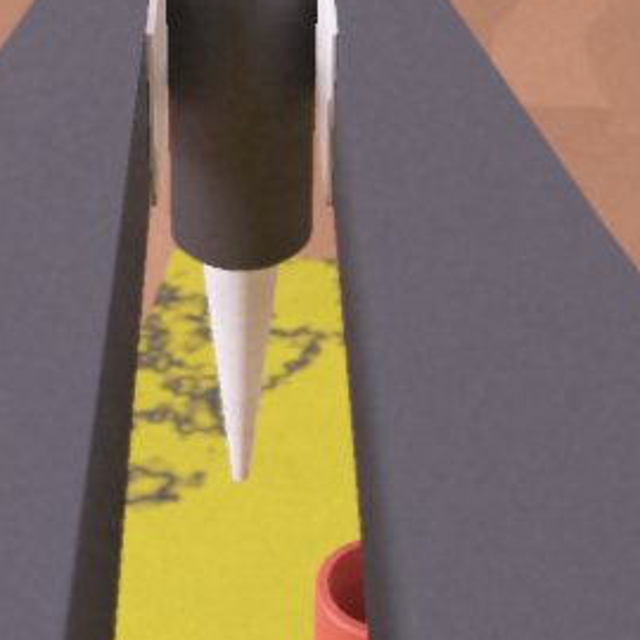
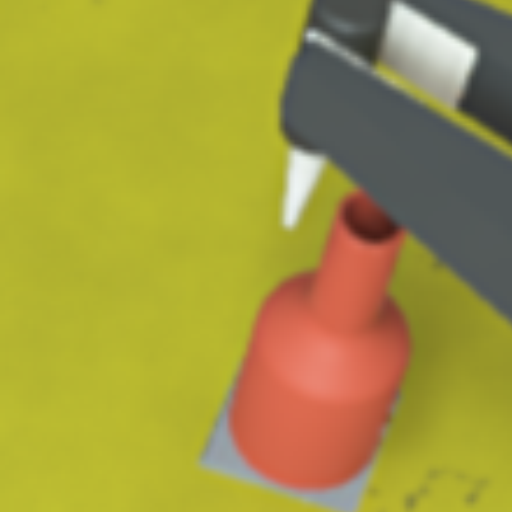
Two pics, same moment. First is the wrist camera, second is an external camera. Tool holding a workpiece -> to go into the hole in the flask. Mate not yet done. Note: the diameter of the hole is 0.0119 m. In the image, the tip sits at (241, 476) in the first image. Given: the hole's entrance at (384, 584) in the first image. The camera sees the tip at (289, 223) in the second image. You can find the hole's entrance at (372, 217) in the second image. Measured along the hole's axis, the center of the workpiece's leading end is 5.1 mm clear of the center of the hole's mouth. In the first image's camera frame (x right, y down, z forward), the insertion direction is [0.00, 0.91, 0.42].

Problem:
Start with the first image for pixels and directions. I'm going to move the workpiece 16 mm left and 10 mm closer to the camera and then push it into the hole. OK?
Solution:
No. That move goes the wrong way. Shift the workpiece 16 mm right and 10 mm closer to the camera. Then guide it straight in.
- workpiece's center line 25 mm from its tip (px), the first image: (241, 284)
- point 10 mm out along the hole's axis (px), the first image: (387, 510)
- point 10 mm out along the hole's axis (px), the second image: (382, 188)
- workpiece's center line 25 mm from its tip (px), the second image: (310, 147)
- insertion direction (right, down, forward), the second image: [-0.05, 0.53, 0.85]
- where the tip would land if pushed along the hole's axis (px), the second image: (284, 238)
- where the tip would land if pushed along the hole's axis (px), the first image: (241, 512)
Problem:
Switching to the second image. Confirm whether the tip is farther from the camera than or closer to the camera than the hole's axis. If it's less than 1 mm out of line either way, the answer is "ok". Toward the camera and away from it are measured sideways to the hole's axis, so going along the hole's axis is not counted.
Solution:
closer
